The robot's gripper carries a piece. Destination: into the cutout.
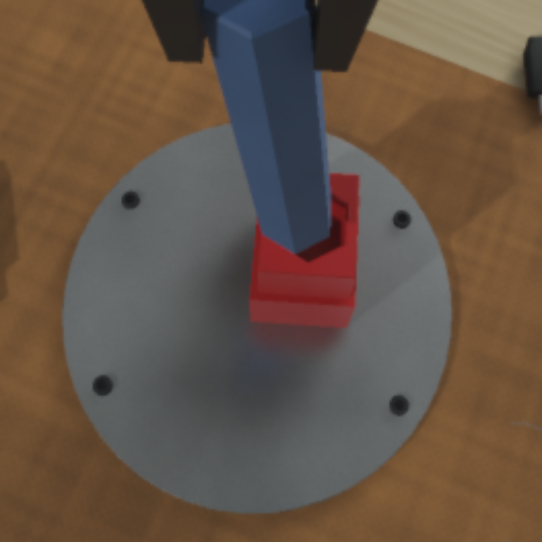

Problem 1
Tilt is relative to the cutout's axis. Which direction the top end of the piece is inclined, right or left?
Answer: It is inclined to the left.
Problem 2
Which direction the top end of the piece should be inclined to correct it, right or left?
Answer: It should be inclined to the right.
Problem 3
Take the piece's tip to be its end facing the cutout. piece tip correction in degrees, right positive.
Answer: -6
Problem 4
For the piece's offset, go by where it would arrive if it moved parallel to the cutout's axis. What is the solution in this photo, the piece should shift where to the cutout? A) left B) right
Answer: B
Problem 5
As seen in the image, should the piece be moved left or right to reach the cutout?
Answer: Right
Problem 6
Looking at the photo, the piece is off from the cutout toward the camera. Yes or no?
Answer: Yes
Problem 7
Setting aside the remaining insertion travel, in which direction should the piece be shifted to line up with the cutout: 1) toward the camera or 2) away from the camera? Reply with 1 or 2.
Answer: 2
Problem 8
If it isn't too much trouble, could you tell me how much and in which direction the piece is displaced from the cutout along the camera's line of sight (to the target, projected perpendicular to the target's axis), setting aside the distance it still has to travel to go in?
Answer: 3.6 mm toward the camera
